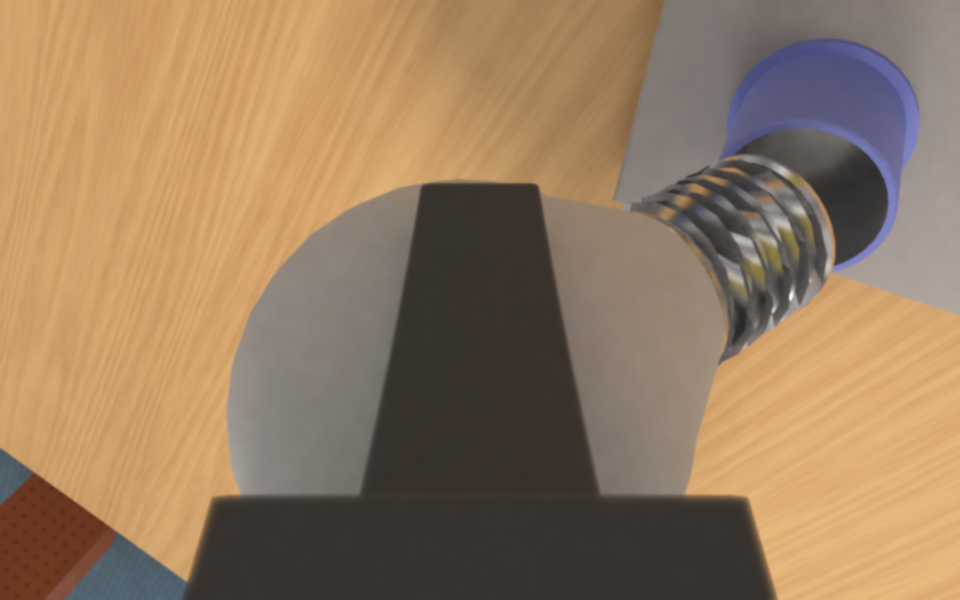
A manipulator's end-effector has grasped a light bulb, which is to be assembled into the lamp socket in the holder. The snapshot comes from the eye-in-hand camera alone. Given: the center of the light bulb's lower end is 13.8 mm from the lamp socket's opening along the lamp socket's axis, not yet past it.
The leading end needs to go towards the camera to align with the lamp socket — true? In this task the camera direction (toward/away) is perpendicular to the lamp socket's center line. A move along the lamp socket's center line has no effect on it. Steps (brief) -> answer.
Leading end at (762, 231), lamp socket at (798, 202)
Gap along the axis ≈ 13.8 mm
Pushed straight in, it lands at (776, 186)
Its miss has a component of 10.9 px towards the camera
Scale that way ≈ 5.4 px/mm
Offset = 10.9 / 5.4 = 2.0 mm
Final answer: no

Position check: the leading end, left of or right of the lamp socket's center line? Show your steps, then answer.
Leading end at (762, 231), lamp socket at (798, 202)
Gap along the axis ≈ 13.8 mm
Pushed straight in, it lands at (776, 186)
Its miss has a component of 26.1 px left
Scale that way ≈ 6.43 px/mm
Offset = 26.1 / 6.43 = 4.1 mm
Final answer: left

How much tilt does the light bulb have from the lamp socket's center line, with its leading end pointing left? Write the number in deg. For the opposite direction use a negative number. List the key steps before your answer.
Leading end at (762, 231)
50 mm back along its center line: (514, 378)
If it were straight, that would be at (688, 469)
The difference has a component of 196.4 px left
At about 8.59 px/mm, that's 196.4 / 8.59 = 22.9 mm
Its rear end leans asin(22.9 / 50) = 27° that way, so its leading end points right
Final answer: -27
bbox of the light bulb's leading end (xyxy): [700, 157, 833, 302]
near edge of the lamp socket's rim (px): (820, 130)
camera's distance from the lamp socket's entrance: 15.2 cm
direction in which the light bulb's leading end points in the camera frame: [0.77, -0.40, 0.49]
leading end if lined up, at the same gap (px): (786, 248)
